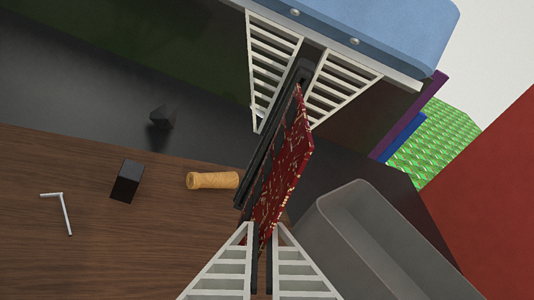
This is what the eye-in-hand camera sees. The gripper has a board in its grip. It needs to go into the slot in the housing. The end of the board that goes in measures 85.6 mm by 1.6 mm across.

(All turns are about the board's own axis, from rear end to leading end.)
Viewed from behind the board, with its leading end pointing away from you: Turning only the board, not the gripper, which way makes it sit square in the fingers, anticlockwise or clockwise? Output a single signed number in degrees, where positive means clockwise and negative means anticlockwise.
-19

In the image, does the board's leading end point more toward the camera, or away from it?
away

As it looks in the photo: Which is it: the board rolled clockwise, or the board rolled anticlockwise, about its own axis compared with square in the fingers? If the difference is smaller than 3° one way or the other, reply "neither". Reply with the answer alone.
clockwise

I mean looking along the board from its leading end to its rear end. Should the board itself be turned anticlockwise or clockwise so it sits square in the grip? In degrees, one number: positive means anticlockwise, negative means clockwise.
-19
